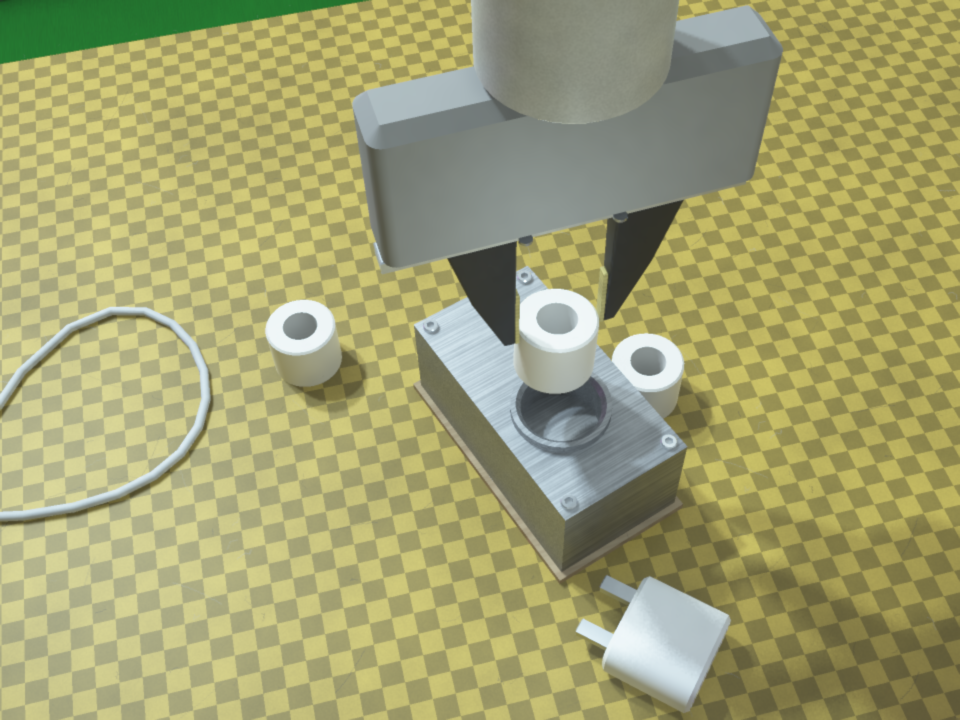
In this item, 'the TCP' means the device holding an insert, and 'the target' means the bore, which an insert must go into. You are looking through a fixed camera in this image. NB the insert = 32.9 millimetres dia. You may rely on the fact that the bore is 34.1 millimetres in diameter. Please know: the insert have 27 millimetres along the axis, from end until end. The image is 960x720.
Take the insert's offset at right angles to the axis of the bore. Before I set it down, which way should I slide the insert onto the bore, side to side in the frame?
Right
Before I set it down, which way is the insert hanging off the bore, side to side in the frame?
Left
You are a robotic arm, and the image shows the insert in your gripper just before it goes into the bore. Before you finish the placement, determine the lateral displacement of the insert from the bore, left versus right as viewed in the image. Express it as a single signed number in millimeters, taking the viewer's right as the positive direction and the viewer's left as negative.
-4 mm
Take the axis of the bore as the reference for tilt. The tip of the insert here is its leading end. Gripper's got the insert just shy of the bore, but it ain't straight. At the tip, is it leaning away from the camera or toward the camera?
Toward
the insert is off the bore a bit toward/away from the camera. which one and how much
away, 8 mm
